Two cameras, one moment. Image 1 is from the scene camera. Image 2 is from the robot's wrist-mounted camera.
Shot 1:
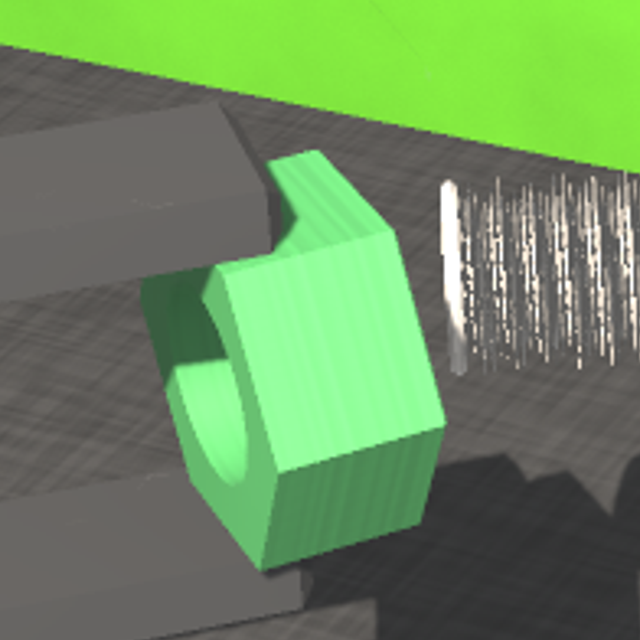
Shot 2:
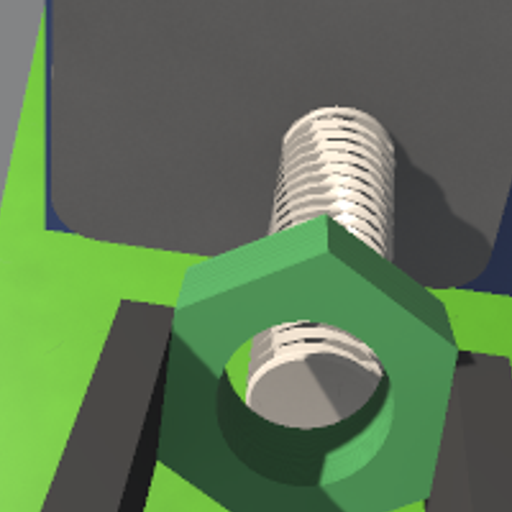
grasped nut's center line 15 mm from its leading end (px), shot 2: (304, 399)
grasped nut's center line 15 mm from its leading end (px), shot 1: (226, 377)

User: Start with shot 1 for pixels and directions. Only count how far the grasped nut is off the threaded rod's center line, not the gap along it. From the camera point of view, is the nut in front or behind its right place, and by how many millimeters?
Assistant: In front, 15.7 mm

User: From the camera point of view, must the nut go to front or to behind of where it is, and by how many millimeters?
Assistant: To behind, 15.7 mm
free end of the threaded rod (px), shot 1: (446, 278)
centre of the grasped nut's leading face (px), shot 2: (304, 354)
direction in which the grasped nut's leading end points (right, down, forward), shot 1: [0.90, -0.30, 0.31]

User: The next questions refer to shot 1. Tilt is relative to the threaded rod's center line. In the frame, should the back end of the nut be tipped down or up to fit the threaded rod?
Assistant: up

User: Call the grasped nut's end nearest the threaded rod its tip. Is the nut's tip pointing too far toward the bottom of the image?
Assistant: No
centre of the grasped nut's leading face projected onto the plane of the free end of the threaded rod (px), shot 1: (446, 333)
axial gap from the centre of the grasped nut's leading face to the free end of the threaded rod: 7.2 mm
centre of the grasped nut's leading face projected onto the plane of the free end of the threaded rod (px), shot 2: (308, 316)
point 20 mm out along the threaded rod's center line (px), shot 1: (246, 289)
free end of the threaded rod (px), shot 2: (314, 406)
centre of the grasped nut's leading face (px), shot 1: (371, 337)

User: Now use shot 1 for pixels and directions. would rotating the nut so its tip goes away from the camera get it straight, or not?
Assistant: no

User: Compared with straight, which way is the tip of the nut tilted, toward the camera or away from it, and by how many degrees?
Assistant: Away from the camera, 19.9°

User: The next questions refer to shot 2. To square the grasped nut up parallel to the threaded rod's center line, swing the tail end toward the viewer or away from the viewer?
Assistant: away

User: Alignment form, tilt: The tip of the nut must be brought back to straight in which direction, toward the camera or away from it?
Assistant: The tip must be brought back 22.9° toward the camera.
